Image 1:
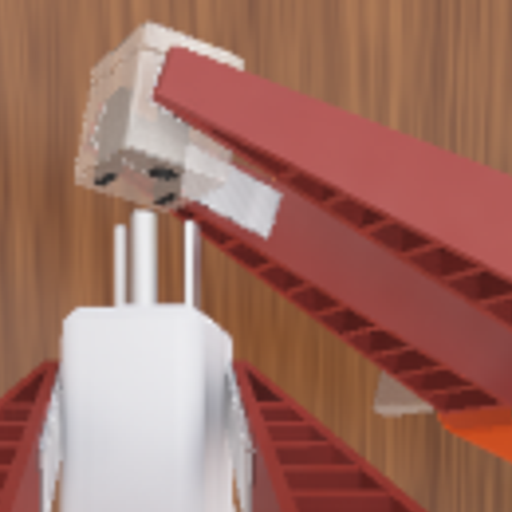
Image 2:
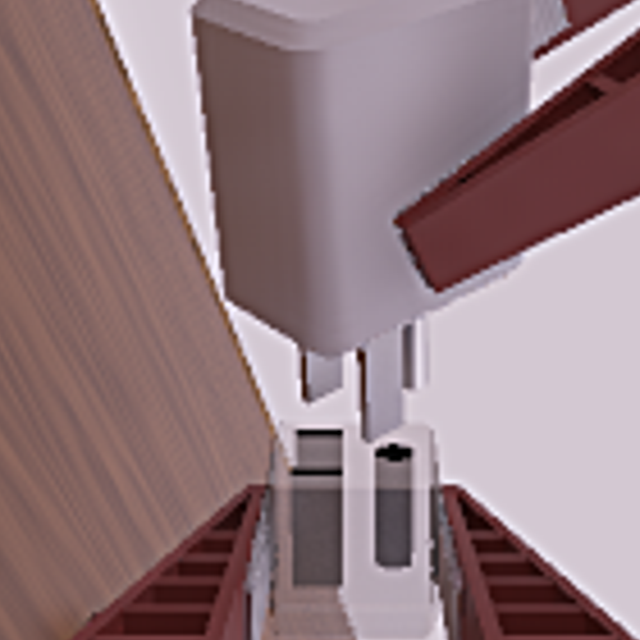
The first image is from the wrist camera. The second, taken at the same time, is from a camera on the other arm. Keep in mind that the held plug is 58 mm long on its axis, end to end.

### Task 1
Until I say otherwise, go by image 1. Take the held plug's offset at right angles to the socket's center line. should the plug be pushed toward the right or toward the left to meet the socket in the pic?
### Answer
toward the left
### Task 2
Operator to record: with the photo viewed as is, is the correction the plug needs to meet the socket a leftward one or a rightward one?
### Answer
Leftward
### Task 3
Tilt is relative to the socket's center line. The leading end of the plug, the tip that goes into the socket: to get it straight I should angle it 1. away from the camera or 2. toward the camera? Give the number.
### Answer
1
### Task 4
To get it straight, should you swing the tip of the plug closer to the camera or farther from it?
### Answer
farther
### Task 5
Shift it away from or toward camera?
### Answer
Away
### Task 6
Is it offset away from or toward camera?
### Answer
Toward
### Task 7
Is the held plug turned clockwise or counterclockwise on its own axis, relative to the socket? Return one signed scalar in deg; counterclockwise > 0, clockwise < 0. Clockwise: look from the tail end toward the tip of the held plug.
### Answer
40
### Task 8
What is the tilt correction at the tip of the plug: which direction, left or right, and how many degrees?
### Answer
Right, 9°
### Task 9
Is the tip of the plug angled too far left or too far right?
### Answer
Too far left
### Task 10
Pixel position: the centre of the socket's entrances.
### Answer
(148, 182)
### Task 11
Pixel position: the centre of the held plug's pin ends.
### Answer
(151, 219)
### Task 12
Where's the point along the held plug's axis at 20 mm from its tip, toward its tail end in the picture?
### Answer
(151, 331)
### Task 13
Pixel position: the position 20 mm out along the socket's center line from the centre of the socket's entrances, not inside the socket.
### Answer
(131, 287)
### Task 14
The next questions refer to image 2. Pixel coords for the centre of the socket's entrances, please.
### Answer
(353, 452)
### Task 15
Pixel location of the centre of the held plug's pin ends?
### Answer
(380, 399)
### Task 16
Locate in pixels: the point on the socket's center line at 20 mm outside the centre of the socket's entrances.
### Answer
(353, 319)
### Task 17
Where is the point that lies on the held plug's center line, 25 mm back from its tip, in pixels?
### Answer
(374, 237)
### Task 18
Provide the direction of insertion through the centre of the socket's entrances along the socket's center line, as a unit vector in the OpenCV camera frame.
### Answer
[0.00, 0.91, 0.42]
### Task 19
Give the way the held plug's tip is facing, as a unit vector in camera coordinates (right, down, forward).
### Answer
[0.04, 0.81, 0.58]
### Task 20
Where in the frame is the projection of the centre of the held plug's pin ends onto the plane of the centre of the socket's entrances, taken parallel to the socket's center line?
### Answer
(380, 452)
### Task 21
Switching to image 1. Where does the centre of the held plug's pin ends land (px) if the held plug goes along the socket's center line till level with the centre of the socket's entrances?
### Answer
(158, 177)
